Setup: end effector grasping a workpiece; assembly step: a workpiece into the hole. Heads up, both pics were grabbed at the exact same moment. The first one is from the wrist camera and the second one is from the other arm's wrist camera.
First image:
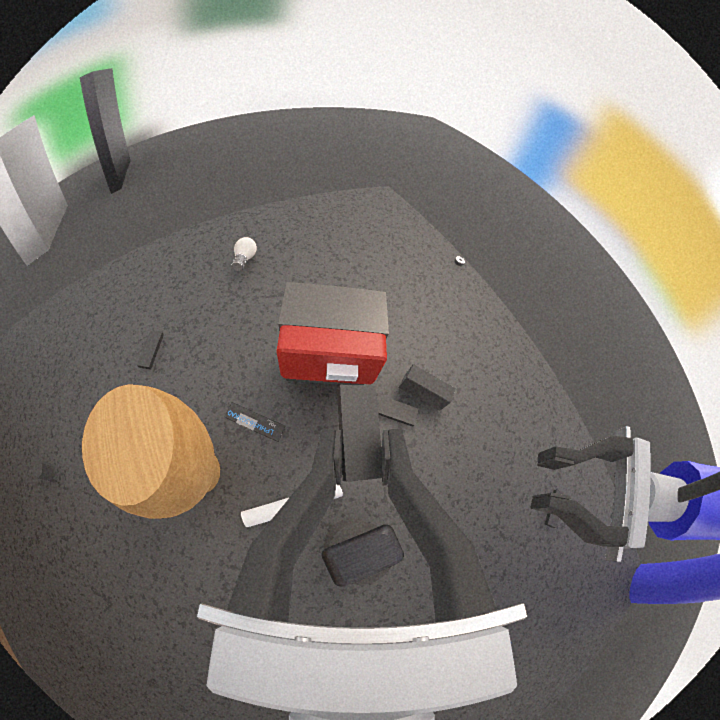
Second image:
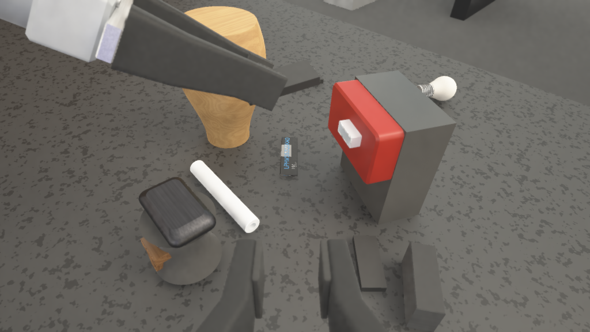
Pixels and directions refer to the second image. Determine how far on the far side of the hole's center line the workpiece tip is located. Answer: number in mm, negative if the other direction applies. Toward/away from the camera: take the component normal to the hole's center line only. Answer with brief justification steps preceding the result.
The second image: leading end at (313, 71), hole at (344, 134)
The first image: leading end at (356, 386), hole at (341, 377)
Let g be the gap along the axis, d the offset away from the second image's camera, and s the offset downward in the second image
s ≈ -46.0 mm
In the second image it looks 12.4 mm out along the axis: 0.92 g + 0.4 d + 0.04 s = 12.4
In the first image it looks 7.5 mm across the axis (right is positive): -0.87 d + 0.49 s = 7.5
Solving: g = 30.5 mm, d = -34.5 mm
Answer: -34.5
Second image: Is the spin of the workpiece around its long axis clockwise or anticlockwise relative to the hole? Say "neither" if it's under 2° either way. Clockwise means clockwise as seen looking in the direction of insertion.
clockwise
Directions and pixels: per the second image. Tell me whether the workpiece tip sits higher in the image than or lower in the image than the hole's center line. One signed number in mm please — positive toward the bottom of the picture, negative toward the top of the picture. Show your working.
Leading end at (313, 71), hole at (344, 134)
Gap along the axis ≈ 30.5 mm
Pushed straight in, it lands at (356, 66)
Its miss has a component of 65.2 px toward the top of the picture
Scale that way ≈ 1.42 px/mm
Offset = 65.2 / 1.42 = 45.9 mm
Answer: -45.9
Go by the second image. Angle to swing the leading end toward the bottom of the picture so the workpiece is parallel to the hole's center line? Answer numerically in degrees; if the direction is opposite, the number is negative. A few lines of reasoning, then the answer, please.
Leading end at (313, 71)
10 mm back along its center line: (299, 75)
If it were straight, that would be at (298, 73)
The difference has a component of 2.5 px toward the bottom of the picture
At about 1.63 px/mm, that's 2.5 / 1.63 = 1.5 mm
Its tail end leans asin(1.5 / 10) = 9° that way, so its leading end points toward the top of the picture
Answer: 9
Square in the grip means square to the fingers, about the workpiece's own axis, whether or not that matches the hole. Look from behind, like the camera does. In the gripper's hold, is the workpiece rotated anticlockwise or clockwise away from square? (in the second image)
It's rotated clockwise by 20 degrees.
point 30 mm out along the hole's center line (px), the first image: (340, 417)
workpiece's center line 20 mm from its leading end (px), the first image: (359, 425)
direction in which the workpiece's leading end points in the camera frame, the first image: [-0.08, -0.95, 0.32]
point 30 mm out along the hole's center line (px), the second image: (307, 140)
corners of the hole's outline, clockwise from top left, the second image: (339, 123), (350, 138), (349, 145), (338, 130)
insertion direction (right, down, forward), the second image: [0.95, -0.18, 0.25]
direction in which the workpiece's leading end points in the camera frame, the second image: [0.91, -0.33, 0.24]
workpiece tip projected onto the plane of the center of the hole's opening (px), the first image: (356, 335)
